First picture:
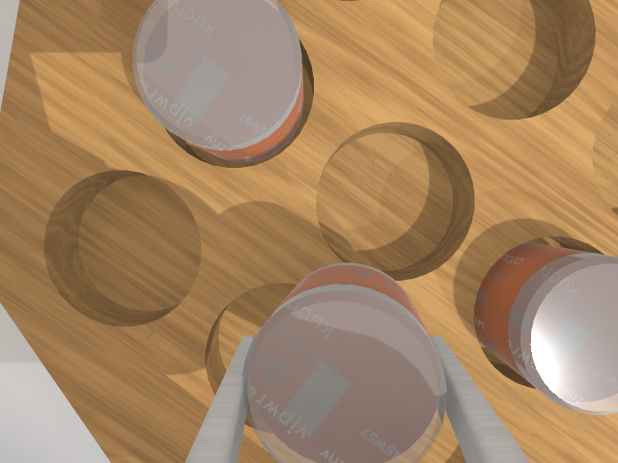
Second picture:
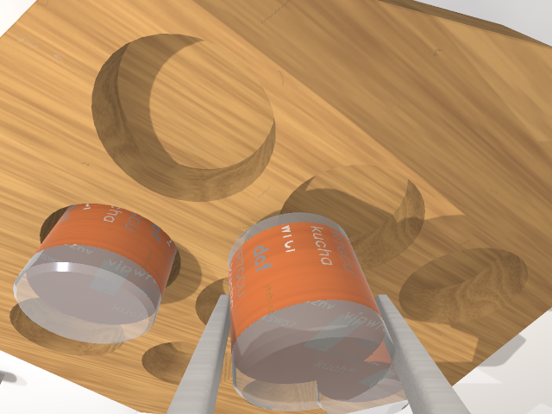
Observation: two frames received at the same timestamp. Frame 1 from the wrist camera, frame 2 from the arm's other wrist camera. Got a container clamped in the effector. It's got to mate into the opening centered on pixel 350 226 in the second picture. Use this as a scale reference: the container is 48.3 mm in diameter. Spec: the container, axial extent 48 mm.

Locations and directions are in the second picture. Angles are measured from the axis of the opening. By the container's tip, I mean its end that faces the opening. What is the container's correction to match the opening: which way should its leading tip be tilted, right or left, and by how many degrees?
Right, 8 degrees

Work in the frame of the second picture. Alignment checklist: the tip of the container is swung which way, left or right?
left

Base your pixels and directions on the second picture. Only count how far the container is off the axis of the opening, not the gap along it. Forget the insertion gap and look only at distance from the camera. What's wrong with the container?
Too far from the camera.

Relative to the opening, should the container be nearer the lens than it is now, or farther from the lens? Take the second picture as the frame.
Nearer

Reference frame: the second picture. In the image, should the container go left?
No

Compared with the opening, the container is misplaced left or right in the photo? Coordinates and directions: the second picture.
Left

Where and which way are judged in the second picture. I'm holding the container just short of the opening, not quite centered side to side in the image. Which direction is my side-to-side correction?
Rightward.
